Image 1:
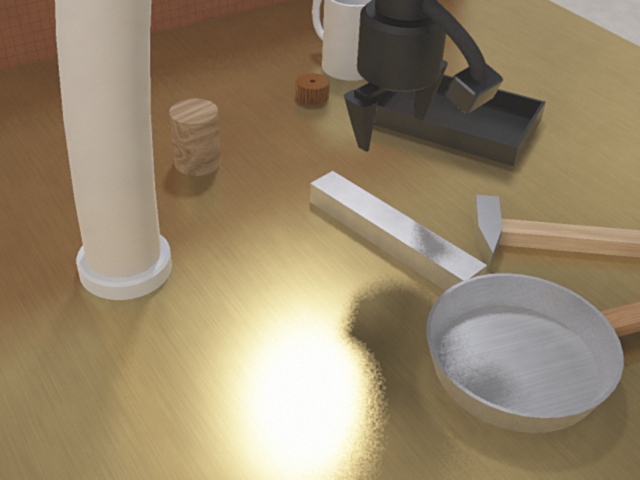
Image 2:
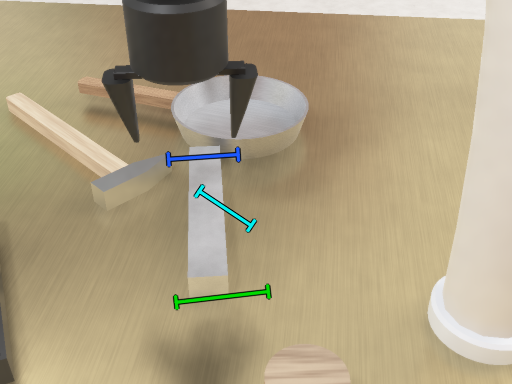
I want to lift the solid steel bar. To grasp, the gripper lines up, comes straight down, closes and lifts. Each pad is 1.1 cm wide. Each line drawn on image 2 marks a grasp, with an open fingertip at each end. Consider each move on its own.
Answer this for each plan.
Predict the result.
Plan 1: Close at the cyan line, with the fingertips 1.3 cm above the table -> A finger hits the solid steel bar on the way in.
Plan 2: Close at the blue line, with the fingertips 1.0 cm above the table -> A finger hits the pan on the way in.
